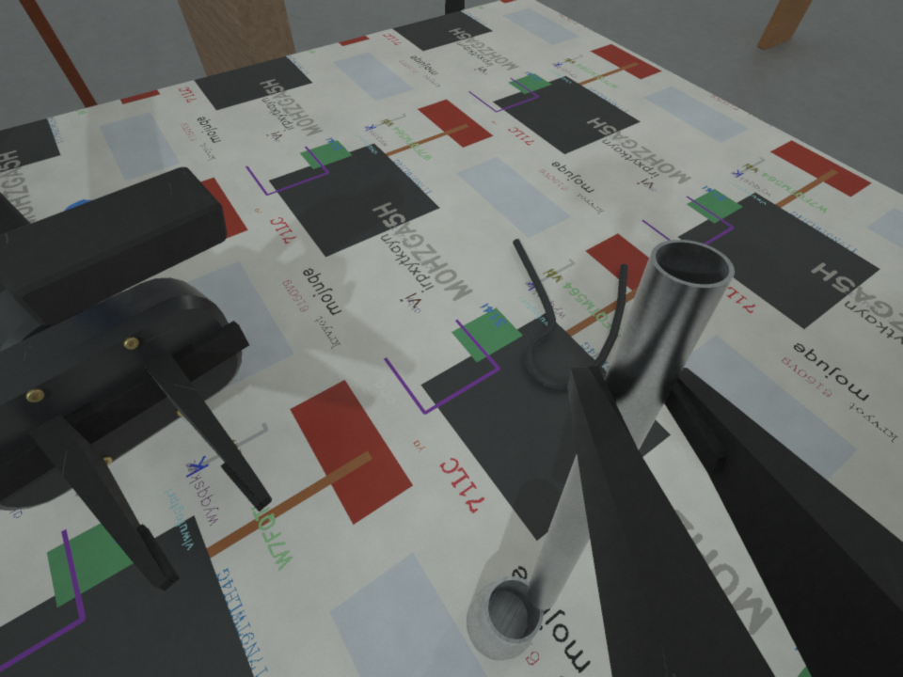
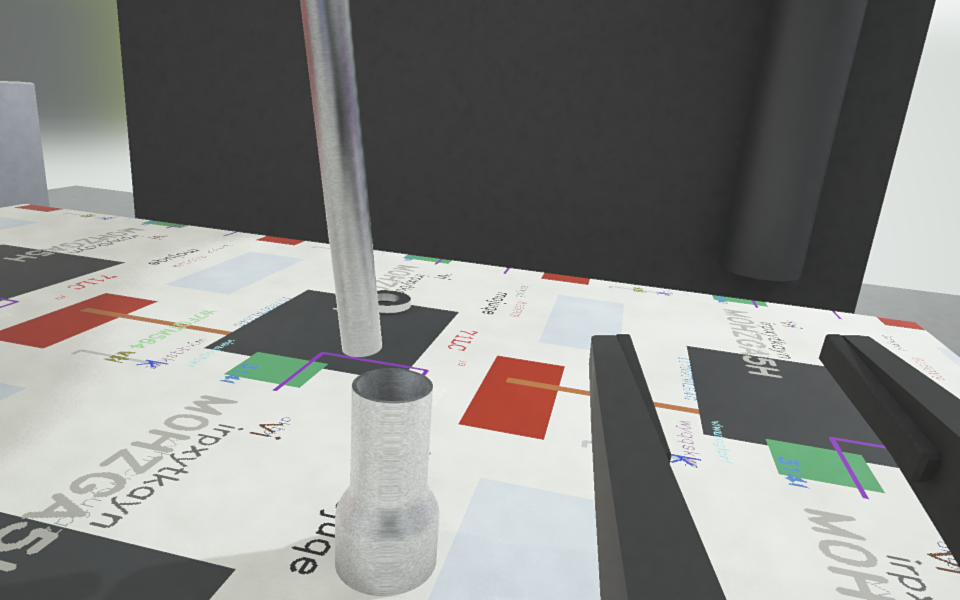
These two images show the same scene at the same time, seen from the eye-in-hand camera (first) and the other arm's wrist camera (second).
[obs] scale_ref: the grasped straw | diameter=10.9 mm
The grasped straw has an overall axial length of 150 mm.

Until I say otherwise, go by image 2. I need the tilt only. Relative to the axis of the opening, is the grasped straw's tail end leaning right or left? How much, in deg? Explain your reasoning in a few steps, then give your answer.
Tip at [362, 347]
50 mm back along its center line: [343, 168]
If it were straight, that would be at [366, 165]
The difference has a component of 22.1 px left
At about 4.08 px/mm, that's 22.1 / 4.08 = 5.4 mm
Its tail end leans asin(5.4 / 50) = 6° that way, so its tip points right
Answer: Left, 6 degrees

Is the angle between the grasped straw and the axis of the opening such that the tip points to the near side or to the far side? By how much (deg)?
Far side, 6 degrees

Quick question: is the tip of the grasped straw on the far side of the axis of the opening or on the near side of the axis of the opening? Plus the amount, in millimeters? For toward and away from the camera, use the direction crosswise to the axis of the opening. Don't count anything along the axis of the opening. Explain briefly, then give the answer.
Tip at [362, 347], opening at [392, 384]
Gap along the axis ≈ 8.7 mm
Pushed straight in, it lands at [361, 376]
Its miss has a component of 8.4 px to the far side
Scale that way ≈ 1.54 px/mm
Offset = 8.4 / 1.54 = 5.5 mm
Answer: Far side, 5.5 mm
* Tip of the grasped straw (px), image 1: [541, 593]
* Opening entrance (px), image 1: [514, 608]
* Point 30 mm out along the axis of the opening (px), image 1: [526, 598]
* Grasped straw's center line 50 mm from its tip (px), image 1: [565, 541]
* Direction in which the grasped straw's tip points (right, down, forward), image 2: [0.02, 0.91, 0.41]
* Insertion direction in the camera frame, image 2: [-0.08, 0.95, 0.30]
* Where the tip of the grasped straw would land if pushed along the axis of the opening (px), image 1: [537, 596]
